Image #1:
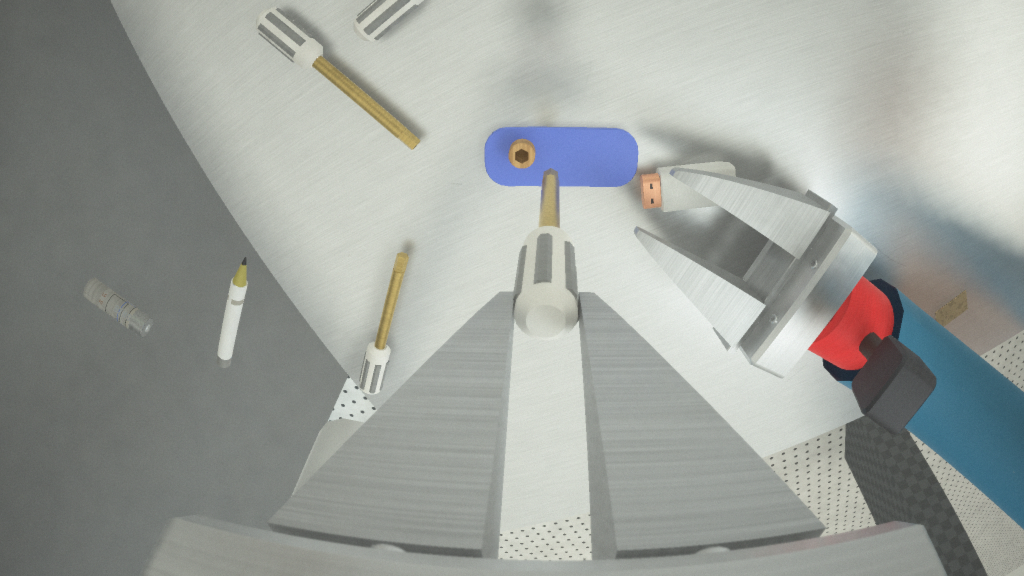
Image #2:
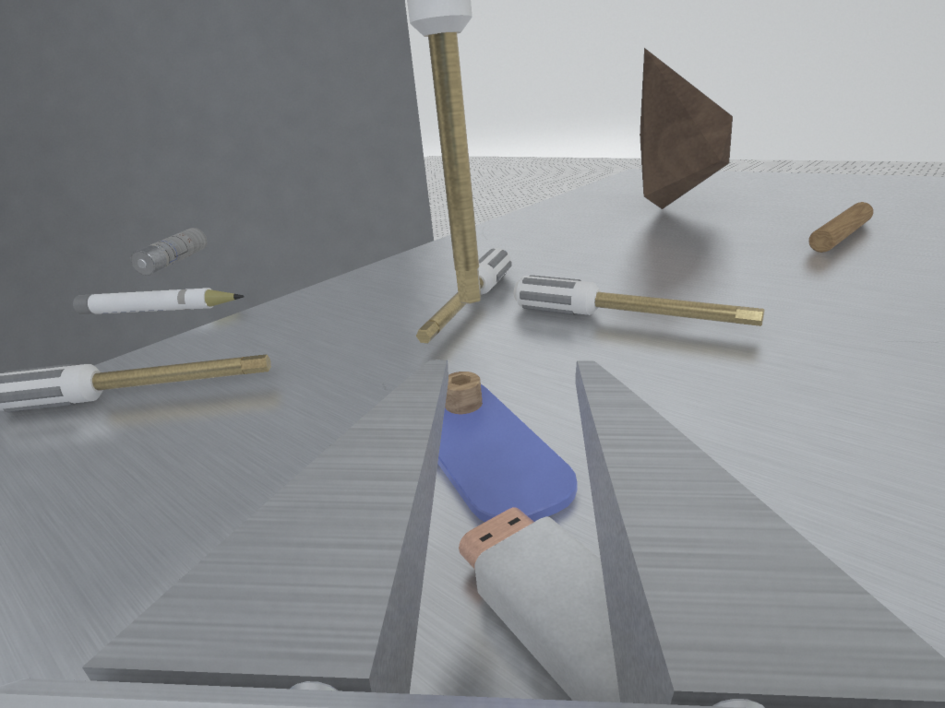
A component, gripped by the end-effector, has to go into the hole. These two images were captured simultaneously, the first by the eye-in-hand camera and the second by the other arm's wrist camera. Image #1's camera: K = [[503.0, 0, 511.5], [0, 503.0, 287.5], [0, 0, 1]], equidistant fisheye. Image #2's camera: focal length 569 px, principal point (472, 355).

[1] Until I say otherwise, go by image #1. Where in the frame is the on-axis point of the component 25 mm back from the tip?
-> (550, 195)

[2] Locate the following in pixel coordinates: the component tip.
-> (550, 175)

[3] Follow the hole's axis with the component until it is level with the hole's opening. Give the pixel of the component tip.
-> (549, 155)

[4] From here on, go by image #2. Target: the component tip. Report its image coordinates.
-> (470, 300)

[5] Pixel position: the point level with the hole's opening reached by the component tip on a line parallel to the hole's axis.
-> (479, 396)

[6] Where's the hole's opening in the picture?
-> (460, 379)

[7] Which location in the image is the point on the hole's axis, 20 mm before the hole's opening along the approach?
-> (454, 326)

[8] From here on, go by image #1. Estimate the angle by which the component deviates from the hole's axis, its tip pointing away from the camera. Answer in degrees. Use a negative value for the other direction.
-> 0.1

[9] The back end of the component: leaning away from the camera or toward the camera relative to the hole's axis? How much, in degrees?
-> toward, 0.1 degrees

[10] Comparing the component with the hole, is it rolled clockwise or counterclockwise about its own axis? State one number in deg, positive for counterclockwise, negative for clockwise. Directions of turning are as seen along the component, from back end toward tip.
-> 0.0

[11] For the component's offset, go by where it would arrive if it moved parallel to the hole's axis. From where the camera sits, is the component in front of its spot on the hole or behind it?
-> in front

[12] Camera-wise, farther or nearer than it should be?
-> Nearer

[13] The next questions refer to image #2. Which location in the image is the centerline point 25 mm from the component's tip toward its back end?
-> (461, 215)

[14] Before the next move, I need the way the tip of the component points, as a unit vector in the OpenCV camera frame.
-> [0.10, 0.90, 0.41]

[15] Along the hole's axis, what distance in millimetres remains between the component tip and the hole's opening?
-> 33.0 mm

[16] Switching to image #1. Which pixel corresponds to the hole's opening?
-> (521, 156)

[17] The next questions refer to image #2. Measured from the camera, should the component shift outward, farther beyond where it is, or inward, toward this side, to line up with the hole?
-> Outward

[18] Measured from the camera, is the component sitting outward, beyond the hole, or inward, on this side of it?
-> Inward
